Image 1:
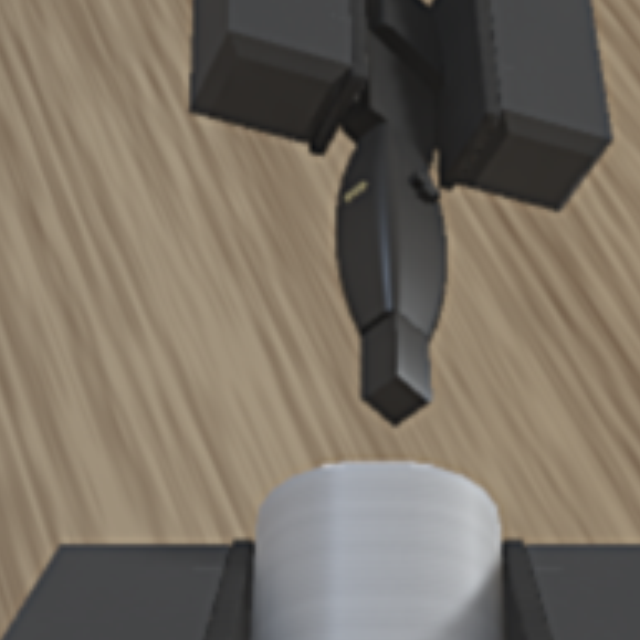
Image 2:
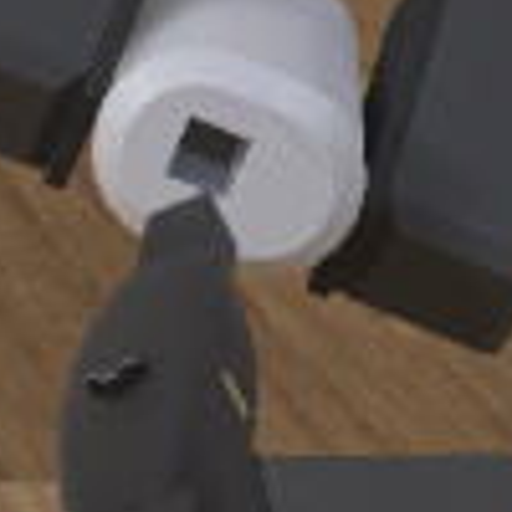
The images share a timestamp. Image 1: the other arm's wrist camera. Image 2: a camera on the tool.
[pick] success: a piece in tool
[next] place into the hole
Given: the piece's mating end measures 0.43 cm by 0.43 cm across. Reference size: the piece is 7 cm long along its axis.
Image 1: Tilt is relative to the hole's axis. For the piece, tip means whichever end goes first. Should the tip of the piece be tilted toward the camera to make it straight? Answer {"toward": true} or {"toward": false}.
{"toward": false}
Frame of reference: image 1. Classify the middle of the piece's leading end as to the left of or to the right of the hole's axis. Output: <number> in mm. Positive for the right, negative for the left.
0.0
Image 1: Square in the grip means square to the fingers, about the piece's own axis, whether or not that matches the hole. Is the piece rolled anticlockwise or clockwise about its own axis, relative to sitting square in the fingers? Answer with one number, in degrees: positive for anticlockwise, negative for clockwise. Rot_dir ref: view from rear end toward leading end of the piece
26
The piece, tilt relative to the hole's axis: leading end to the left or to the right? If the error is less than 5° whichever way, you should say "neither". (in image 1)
neither
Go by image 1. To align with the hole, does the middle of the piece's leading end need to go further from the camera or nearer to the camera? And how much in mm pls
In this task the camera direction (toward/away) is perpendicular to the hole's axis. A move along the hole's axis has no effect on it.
nearer, 1.4 mm
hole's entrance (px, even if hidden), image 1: (397, 503)
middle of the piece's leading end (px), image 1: (396, 401)
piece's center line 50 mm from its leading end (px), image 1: (386, 102)
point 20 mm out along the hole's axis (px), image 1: (396, 326)
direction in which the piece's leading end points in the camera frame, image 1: [0.01, 0.59, -0.81]
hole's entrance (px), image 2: (208, 159)
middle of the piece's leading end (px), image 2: (193, 229)
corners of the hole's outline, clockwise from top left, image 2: (190, 116), (252, 142), (226, 201), (164, 176)
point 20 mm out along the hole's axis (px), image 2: (196, 245)
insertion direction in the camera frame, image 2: [0.10, -0.28, 0.95]
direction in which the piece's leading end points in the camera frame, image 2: [0.14, -0.40, 0.91]
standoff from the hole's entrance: 12.3 mm
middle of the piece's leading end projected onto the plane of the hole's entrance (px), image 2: (200, 176)
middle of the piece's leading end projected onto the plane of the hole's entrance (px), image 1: (397, 515)
